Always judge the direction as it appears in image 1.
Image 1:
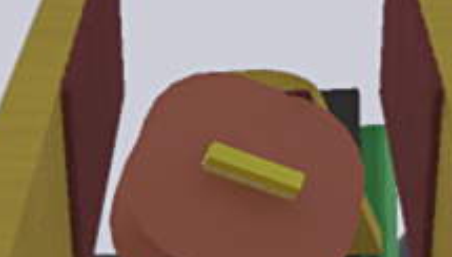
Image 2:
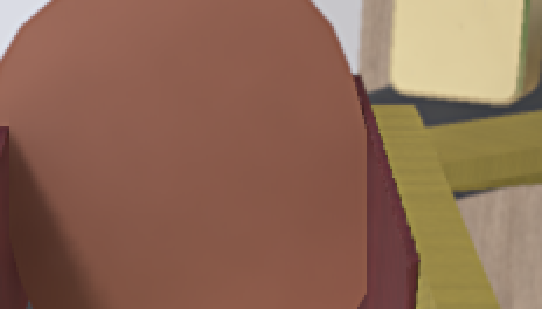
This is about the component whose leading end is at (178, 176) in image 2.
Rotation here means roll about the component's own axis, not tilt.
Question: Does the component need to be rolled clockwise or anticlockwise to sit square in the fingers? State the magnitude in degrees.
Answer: Anticlockwise, 14°

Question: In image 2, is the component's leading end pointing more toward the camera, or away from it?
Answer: Away
